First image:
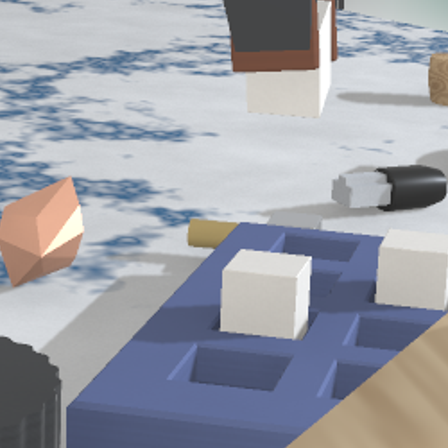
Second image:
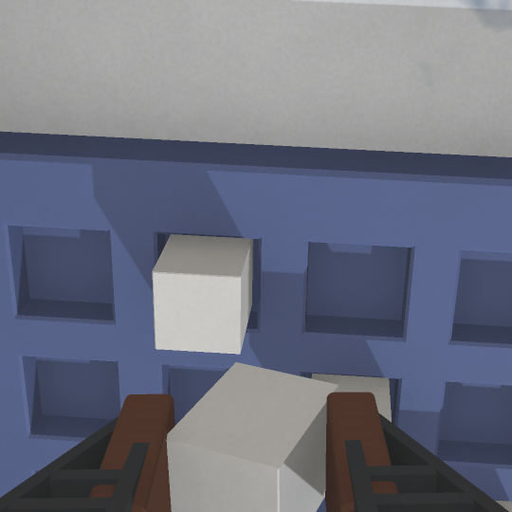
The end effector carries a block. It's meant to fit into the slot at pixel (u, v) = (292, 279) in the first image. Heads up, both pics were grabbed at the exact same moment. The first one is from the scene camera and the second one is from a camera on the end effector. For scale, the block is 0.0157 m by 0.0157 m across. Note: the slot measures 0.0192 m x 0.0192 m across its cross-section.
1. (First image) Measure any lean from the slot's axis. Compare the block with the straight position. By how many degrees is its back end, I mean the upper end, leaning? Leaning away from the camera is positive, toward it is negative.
-19°
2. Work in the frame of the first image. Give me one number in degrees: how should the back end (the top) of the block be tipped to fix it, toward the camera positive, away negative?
-19°
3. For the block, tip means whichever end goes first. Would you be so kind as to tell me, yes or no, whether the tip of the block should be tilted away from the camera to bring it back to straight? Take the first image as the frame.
No
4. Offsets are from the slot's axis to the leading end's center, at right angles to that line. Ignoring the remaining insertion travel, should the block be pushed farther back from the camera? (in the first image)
Yes.
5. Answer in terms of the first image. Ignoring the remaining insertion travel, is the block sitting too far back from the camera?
No.
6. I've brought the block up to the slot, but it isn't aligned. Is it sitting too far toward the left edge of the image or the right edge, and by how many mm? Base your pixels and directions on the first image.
The left edge, 3 mm
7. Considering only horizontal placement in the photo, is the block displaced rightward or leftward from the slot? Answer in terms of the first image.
It's displaced leftward.
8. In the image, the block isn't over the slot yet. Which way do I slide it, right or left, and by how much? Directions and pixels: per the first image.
Right, 3 mm
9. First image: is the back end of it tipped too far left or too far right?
left
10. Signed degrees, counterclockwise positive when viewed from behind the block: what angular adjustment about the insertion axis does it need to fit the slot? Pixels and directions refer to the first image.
-2
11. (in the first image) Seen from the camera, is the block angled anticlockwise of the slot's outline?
Yes
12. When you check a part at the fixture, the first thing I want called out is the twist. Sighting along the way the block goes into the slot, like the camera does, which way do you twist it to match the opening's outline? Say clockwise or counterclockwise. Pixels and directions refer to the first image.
clockwise
